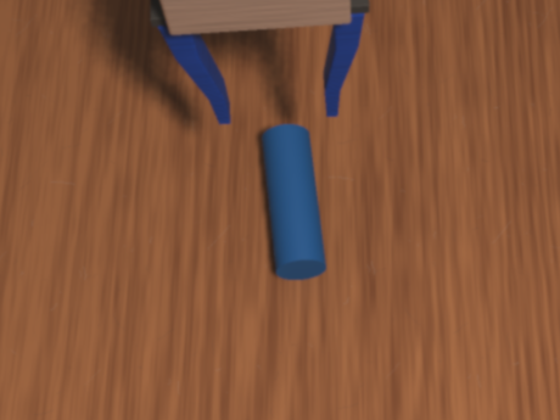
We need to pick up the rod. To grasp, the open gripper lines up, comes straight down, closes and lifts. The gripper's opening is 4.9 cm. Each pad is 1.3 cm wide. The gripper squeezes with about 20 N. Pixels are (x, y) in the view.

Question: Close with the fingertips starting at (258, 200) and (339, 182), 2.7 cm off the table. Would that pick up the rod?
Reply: No
